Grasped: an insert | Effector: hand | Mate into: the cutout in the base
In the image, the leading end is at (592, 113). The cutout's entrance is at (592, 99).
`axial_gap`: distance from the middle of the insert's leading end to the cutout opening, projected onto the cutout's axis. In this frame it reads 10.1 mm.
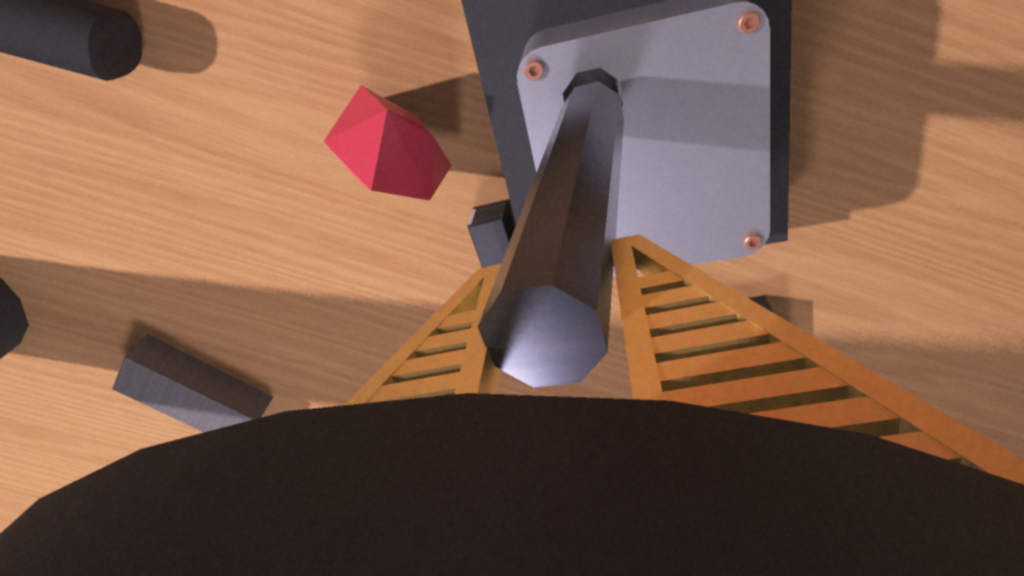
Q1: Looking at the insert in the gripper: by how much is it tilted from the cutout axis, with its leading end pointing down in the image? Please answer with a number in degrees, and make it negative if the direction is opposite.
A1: -2
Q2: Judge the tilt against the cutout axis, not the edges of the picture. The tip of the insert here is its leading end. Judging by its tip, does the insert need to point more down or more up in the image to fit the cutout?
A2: down
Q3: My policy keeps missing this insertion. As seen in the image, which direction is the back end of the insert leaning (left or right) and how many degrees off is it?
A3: Left, 6 degrees
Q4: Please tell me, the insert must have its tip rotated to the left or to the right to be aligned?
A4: To the left.
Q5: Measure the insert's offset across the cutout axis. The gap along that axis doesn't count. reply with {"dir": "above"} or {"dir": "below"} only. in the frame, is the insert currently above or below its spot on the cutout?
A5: {"dir": "below"}
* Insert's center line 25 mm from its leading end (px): (585, 144)
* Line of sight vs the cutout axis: 14°
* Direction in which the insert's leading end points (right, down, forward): [0.18, -0.54, 0.82]
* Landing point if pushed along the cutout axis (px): (590, 104)
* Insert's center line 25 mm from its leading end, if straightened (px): (596, 142)
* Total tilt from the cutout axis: 6°
